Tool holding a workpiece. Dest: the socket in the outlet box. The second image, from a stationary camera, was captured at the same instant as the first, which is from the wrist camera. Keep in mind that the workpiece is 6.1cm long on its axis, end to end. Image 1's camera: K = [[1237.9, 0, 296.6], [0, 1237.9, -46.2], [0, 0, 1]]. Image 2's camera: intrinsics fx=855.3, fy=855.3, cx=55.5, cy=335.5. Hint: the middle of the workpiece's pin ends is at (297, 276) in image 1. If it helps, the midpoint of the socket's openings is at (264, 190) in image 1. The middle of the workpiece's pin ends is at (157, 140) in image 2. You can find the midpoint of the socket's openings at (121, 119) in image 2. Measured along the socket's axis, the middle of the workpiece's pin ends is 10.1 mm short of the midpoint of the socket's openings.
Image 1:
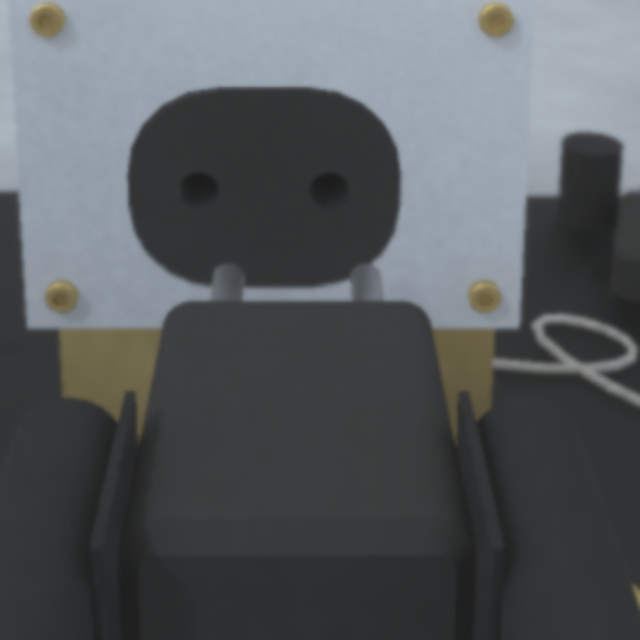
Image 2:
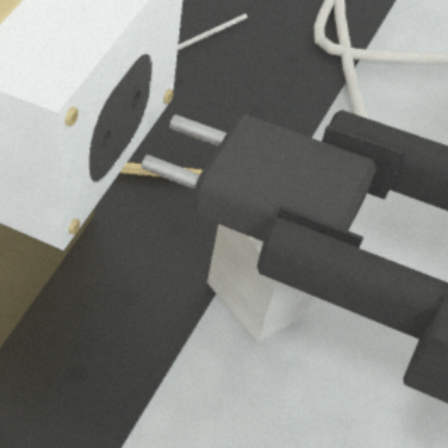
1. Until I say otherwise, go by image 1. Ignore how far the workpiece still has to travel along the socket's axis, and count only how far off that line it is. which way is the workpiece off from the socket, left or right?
right
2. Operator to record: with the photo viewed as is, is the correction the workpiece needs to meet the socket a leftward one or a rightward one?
Leftward
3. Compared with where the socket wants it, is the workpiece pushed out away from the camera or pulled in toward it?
Pushed out
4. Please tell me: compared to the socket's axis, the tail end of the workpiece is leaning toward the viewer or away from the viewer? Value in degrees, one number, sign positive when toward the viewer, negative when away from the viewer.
0
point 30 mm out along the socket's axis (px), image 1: (258, 296)
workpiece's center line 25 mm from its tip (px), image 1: (297, 380)
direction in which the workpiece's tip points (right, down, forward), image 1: [0.00, -0.25, 0.97]
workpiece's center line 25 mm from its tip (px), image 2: (234, 169)
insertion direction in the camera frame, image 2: [-0.87, -0.41, 0.29]
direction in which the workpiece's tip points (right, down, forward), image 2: [-0.87, -0.41, 0.29]
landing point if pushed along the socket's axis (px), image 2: (128, 129)
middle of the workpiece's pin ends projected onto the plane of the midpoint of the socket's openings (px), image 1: (297, 241)
